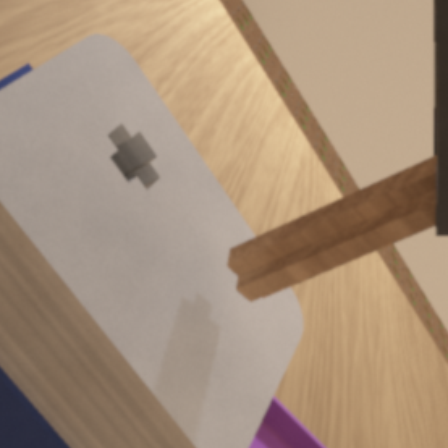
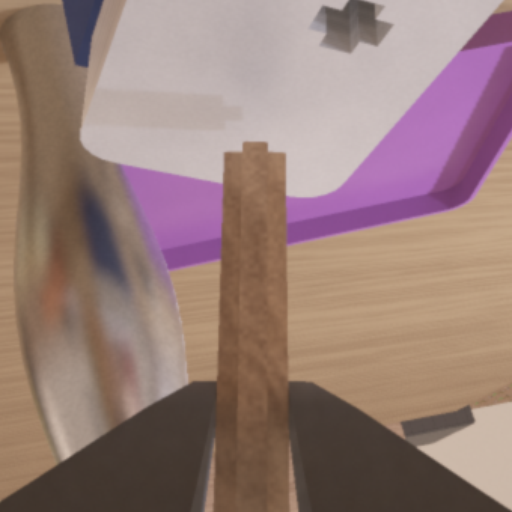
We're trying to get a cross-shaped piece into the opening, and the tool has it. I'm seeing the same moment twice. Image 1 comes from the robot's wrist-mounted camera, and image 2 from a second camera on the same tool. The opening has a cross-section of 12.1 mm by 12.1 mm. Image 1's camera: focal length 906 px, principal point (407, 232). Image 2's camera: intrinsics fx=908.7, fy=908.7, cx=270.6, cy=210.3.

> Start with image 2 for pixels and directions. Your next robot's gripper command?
Roll the cross-shaped piece 20° clockwise, as seen from its rear end. Move the cross-shaped piece 16.2 mm right and 23.2 mm toward the camera. Then push it straight in.
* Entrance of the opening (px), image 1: (134, 156)
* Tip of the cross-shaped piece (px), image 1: (243, 274)
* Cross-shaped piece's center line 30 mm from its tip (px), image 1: (380, 215)
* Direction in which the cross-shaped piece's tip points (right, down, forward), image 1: [-0.85, 0.36, 0.37]
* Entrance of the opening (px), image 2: (350, 26)
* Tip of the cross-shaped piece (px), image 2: (254, 156)
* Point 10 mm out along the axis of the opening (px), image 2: (353, 78)
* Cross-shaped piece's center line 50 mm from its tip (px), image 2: (252, 443)
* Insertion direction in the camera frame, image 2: [0.00, -0.87, 0.49]
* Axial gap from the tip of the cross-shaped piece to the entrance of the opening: 8.6 mm
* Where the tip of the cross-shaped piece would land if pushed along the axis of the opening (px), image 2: (255, 115)
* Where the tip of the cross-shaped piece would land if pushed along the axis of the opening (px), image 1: (208, 290)
